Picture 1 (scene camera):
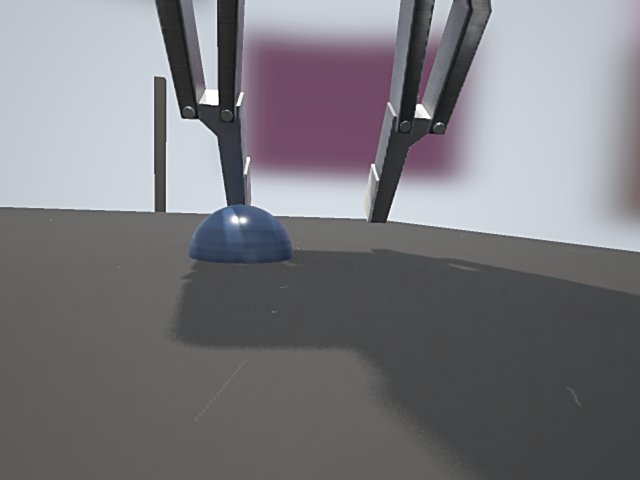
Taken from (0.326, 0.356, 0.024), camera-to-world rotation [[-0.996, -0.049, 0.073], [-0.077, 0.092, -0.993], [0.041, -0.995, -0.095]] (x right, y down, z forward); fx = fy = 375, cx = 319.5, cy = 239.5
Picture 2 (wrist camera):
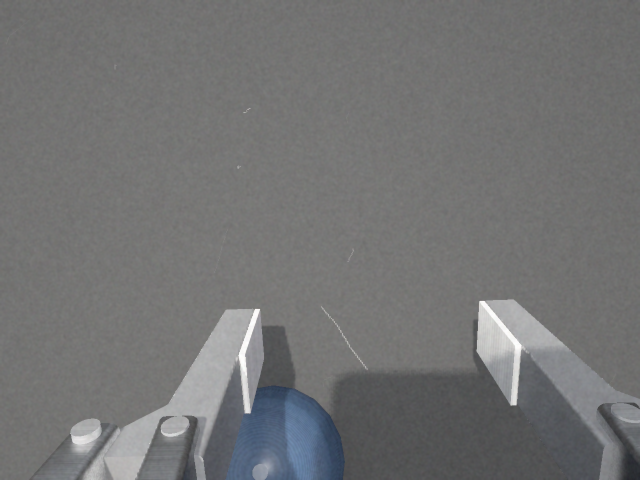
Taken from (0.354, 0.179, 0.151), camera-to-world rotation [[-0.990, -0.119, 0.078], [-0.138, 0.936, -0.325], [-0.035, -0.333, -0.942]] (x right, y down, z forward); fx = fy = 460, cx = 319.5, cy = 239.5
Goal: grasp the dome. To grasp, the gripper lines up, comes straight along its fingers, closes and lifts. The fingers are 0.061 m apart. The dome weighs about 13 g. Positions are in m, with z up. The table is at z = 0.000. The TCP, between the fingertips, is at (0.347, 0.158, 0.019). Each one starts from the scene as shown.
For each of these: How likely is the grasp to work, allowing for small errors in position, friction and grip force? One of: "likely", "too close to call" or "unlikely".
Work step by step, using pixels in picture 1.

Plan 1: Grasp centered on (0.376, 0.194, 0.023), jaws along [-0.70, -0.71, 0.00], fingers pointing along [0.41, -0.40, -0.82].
Open fingertips: (164, 198) and (291, 203)
Their height above the table: 0.023 m
Way in: clear.
The fingers overlap it by 0.004 m from their tips.
They meet a corner or a slope.
That's too steep for friction to hold.
Answer: unlikely

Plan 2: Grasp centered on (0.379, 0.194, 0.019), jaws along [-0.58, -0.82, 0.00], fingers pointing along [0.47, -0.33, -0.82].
Open fingertips: (163, 209) and (279, 211)
Their height above the table: 0.019 m
Way in: clear.
The fingers overlap it by 0.009 m from their tips.
They meet a corner or a slope.
That's too steep for friction to hold.
Answer: unlikely
